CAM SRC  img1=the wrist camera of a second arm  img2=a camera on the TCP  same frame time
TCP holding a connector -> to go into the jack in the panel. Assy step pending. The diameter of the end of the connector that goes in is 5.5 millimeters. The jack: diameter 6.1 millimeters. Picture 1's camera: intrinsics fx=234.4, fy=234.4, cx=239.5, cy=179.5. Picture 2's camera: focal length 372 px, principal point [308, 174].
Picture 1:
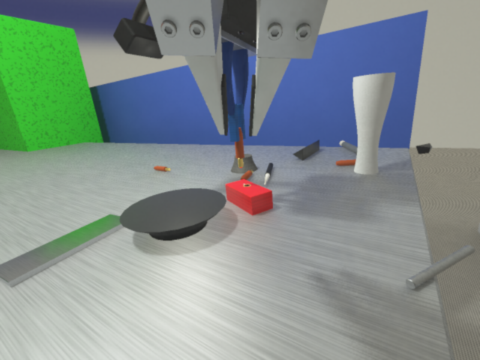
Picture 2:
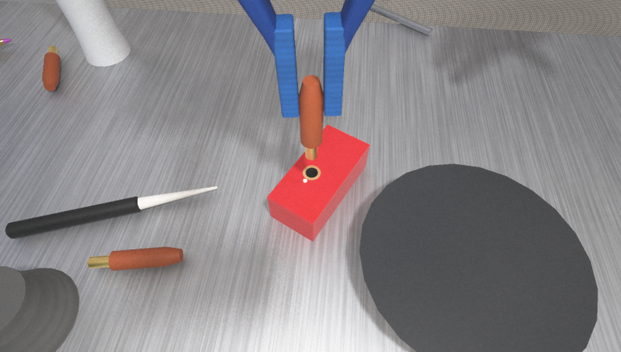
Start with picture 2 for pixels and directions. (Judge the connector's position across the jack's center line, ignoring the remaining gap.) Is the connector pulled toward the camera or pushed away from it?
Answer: pulled
